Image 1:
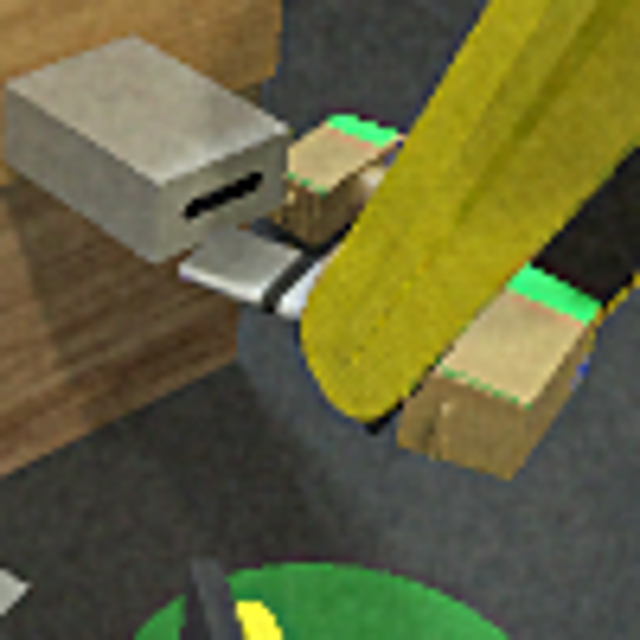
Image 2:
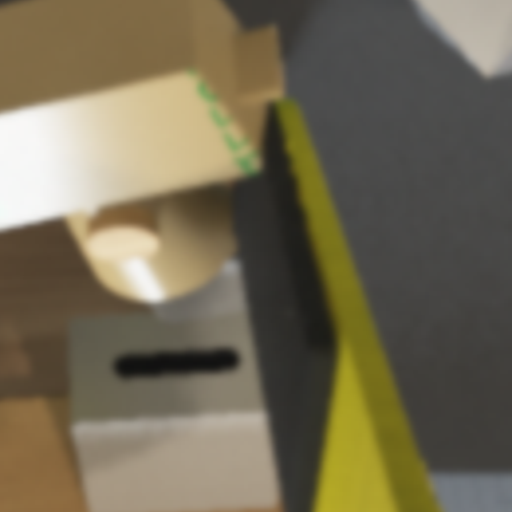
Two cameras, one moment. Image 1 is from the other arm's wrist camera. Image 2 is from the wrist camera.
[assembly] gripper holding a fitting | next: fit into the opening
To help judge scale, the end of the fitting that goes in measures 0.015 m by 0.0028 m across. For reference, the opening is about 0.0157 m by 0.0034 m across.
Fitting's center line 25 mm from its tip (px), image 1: (357,309)
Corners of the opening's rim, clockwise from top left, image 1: (185,202), (261,169), (260,188), (183,222)
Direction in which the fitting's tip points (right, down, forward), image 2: [0.39, 0.51, 0.77]
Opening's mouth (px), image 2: (176,363)
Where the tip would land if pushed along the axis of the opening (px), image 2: (219,314)
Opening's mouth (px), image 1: (223,195)
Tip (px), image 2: (219,305)
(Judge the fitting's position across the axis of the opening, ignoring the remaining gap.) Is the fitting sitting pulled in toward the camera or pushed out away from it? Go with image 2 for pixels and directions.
Pushed out away from the camera, 6.7 mm.
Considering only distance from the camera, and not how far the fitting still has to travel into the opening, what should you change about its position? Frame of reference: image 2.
Move it closer to the camera
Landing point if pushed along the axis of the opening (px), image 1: (191,243)
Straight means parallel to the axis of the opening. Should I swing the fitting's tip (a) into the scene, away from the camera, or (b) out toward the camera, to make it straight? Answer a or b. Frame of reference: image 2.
b
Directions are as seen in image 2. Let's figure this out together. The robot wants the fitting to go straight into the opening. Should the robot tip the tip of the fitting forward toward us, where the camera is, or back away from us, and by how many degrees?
Forward toward us, 3 degrees.
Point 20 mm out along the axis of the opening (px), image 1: (320,260)
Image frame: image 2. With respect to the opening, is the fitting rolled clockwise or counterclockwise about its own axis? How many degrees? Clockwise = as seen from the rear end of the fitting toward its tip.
2° clockwise
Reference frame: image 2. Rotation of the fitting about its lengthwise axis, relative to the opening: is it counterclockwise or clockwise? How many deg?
2° clockwise
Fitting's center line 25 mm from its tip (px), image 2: (148,212)
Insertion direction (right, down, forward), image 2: [0.07, 0.57, 0.82]
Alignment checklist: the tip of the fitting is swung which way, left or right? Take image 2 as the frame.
right
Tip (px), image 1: (202,251)
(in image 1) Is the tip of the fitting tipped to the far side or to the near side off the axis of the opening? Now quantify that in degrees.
14° to the near side
